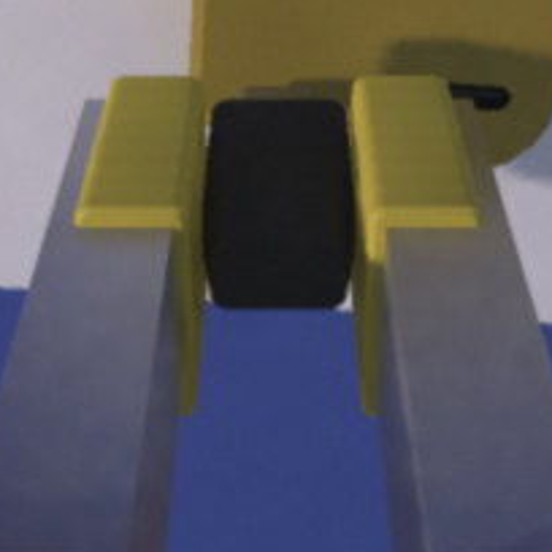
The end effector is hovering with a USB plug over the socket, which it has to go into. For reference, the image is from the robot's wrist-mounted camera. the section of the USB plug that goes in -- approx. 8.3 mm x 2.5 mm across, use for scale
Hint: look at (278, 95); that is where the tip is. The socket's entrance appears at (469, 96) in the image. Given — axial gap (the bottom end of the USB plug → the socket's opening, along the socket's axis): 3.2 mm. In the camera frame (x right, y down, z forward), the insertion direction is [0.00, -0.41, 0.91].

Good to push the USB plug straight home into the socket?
Not yet. Turn the USB plug 5 degrees clockwise, as seen from its rear end. Move the USB plug 20.0 mm right and 5.4 mm farther from the camera. Then guide it straight in.
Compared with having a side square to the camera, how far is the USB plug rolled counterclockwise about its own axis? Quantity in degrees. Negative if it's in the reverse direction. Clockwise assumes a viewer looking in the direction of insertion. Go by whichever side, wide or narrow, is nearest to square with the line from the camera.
0
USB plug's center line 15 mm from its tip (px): (278, 178)
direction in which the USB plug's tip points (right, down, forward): [0.00, -0.41, 0.91]
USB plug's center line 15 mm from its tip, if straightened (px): (278, 178)
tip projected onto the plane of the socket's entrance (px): (278, 80)
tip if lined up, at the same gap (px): (474, 112)
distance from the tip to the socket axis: 20.7 mm
